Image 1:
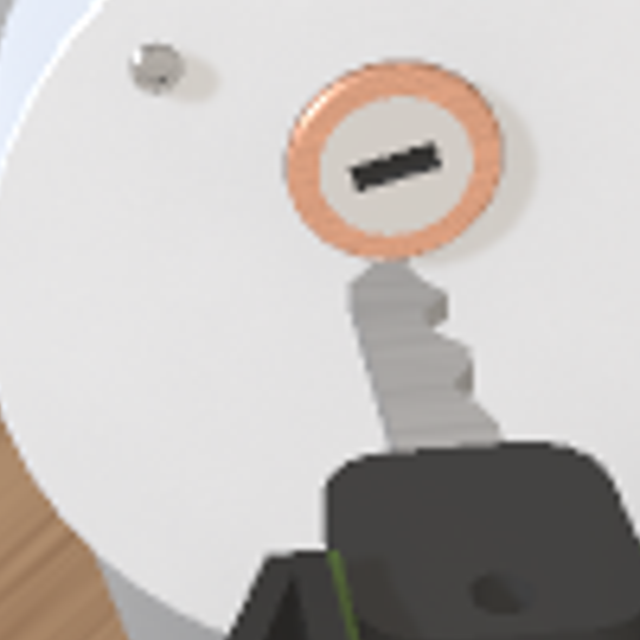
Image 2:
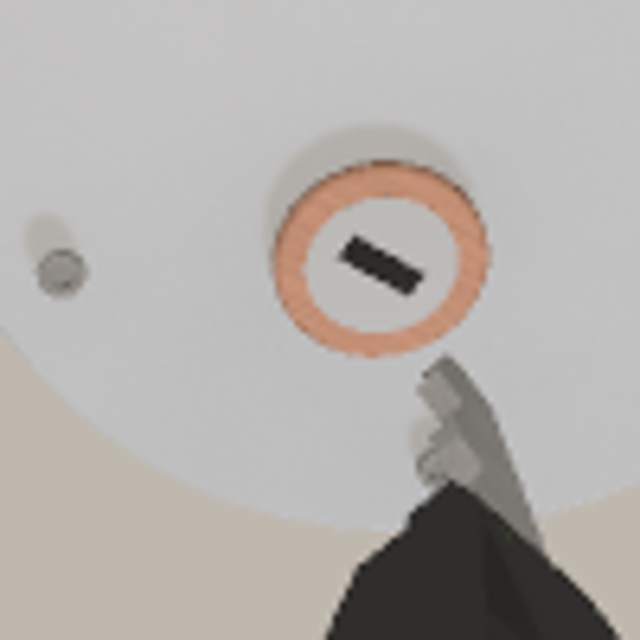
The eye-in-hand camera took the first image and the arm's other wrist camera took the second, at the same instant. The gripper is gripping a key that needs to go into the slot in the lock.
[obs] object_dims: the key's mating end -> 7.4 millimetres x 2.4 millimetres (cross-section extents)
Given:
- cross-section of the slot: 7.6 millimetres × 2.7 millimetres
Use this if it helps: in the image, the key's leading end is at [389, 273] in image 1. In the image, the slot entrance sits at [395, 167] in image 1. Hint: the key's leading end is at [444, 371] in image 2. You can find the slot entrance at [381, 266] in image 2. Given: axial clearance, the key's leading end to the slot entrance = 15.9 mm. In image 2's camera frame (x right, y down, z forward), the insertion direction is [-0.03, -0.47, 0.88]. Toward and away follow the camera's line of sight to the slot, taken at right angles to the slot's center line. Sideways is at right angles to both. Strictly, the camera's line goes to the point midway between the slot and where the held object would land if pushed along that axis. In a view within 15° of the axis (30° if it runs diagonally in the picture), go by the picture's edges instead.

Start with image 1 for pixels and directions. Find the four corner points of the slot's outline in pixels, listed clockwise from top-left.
[349, 166], [435, 141], [442, 167], [356, 192]
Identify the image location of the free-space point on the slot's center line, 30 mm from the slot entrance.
[462, 350]
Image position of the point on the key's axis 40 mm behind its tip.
[497, 603]
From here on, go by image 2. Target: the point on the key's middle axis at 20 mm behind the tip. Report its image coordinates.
[491, 508]
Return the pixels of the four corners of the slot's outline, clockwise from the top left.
[353, 234], [426, 273], [409, 296], [336, 258]
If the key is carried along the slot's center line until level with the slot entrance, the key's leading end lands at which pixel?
[415, 278]
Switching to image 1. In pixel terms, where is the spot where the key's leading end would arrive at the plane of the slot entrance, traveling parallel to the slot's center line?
[360, 182]
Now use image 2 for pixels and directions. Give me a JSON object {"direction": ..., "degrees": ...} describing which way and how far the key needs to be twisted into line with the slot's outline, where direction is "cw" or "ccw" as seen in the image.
{"direction": "ccw", "degrees": 14}
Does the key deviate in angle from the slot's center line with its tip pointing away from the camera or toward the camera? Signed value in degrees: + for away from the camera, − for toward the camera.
1
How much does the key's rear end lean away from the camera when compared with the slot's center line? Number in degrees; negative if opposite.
-1
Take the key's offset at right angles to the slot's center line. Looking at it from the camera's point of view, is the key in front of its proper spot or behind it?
behind
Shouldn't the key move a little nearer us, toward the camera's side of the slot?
Yes
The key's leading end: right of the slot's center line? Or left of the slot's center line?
Right
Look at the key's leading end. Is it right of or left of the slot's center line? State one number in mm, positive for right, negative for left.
3
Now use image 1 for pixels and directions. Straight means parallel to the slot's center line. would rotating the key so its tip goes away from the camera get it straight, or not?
yes
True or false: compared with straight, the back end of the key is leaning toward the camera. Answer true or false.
false
